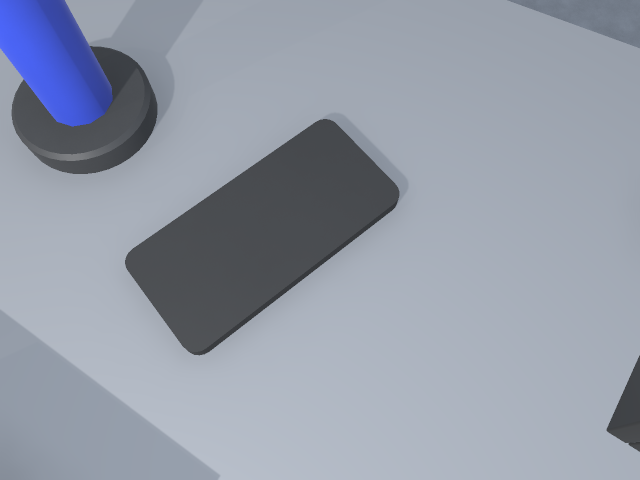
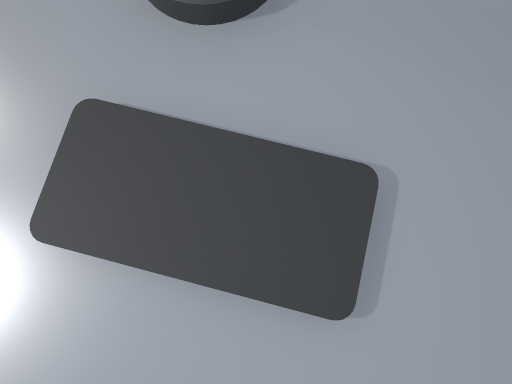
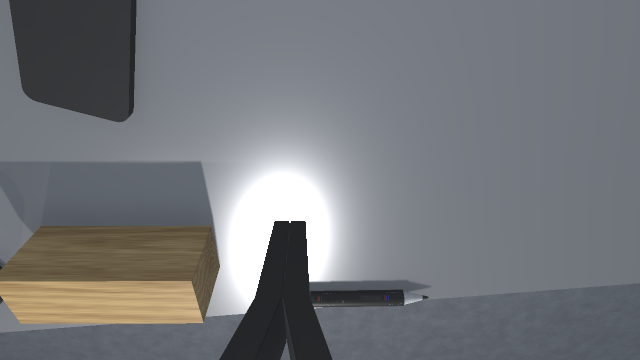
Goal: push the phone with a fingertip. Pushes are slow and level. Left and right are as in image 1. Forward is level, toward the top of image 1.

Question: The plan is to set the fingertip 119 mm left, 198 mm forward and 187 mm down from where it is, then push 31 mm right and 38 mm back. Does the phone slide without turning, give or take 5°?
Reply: No.
